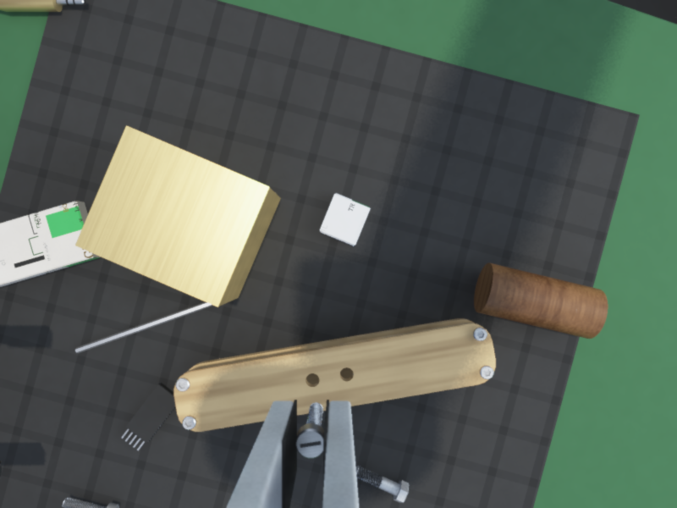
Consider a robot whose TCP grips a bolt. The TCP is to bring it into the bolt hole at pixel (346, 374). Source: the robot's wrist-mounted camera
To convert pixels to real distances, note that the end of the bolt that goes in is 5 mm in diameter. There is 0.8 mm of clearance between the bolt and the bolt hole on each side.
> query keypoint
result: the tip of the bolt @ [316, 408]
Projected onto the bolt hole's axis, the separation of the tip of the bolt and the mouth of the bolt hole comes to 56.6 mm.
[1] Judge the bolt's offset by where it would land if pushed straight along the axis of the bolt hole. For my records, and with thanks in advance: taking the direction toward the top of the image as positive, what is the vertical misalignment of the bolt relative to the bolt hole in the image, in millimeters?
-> +2 mm

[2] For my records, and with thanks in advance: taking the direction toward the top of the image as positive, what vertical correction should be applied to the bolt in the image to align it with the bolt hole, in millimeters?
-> -2 mm

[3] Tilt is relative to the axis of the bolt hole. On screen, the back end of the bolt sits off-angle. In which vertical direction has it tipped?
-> Down

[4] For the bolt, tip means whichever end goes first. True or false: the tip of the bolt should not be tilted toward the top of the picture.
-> True

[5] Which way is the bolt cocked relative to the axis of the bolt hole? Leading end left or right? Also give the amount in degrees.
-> Right, 1.2°

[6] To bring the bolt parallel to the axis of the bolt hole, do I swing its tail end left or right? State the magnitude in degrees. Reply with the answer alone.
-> Right, 1.2°

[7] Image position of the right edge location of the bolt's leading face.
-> [323, 409]

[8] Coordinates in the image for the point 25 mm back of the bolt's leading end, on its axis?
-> [310, 442]

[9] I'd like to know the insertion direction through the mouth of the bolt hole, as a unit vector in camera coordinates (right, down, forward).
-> [0.00, 0.00, 1.00]

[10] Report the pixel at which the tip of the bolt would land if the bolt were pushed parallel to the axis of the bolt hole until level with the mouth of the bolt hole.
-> [321, 370]

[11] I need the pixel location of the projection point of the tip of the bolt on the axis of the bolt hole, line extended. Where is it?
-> [349, 413]
